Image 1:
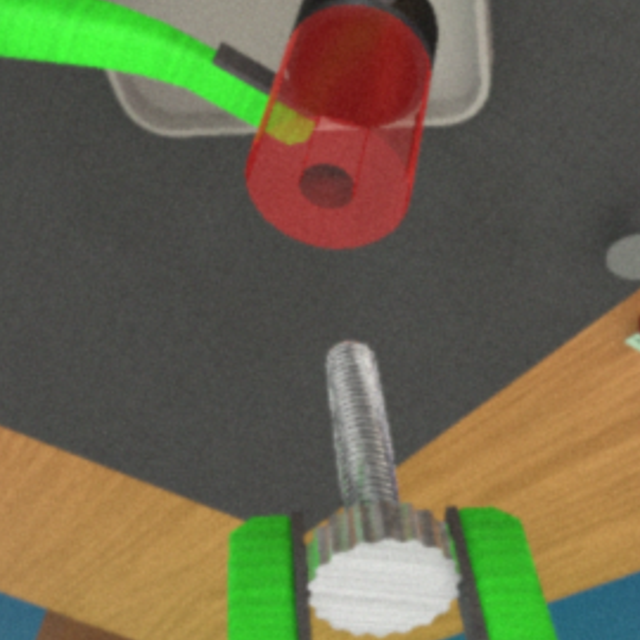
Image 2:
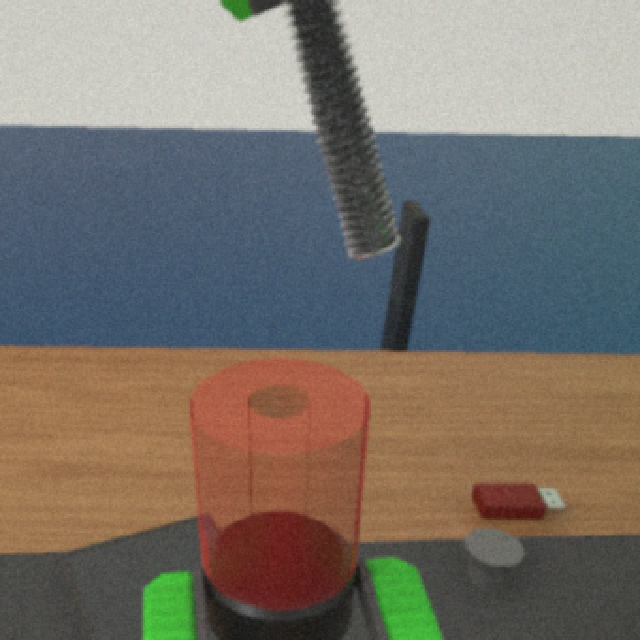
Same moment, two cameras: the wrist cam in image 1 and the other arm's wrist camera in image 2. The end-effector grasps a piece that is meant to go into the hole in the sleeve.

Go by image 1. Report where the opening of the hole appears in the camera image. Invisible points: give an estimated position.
(327, 186)
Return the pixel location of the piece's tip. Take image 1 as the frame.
(350, 359)
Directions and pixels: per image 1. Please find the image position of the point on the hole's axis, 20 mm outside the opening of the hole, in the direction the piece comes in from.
(294, 314)
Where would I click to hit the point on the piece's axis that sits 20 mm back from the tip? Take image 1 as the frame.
(367, 477)
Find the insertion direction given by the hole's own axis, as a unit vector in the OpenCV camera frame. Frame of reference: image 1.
[0.18, -0.79, 0.59]
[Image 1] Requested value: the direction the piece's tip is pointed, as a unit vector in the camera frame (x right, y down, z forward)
[-0.06, -0.65, 0.75]
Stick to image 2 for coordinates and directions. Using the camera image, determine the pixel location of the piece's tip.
(374, 248)
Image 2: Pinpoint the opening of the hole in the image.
(279, 401)
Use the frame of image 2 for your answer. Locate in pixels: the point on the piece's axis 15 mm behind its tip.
(338, 109)
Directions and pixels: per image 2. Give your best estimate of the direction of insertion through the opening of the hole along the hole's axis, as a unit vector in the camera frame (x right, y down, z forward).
[0.04, 0.81, 0.59]
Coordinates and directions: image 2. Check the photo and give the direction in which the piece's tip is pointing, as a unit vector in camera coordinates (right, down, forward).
[0.34, 0.81, 0.47]
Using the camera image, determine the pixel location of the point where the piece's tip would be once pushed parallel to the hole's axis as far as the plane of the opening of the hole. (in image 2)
(367, 343)
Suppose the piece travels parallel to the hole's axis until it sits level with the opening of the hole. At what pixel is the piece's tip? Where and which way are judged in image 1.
(364, 289)
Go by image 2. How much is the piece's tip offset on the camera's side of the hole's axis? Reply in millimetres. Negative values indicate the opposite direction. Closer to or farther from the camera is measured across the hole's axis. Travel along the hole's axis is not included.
-14
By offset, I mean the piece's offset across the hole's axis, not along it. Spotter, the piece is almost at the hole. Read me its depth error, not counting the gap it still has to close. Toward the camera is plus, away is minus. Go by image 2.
-14 mm
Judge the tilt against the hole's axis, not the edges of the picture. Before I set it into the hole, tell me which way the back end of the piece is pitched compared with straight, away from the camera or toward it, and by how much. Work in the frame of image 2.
Away from the camera by 3°
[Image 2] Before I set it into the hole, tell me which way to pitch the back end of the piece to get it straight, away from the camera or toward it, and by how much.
Toward the camera by 3°
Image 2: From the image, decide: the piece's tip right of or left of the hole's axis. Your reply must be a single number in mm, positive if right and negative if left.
+10
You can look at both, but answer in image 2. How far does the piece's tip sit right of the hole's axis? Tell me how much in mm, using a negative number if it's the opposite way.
+10
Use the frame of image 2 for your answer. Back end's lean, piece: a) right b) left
b
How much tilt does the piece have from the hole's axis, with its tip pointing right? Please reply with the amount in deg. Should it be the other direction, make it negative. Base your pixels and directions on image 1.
-12
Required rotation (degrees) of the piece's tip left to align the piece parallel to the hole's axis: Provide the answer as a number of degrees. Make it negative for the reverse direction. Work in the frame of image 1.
-12
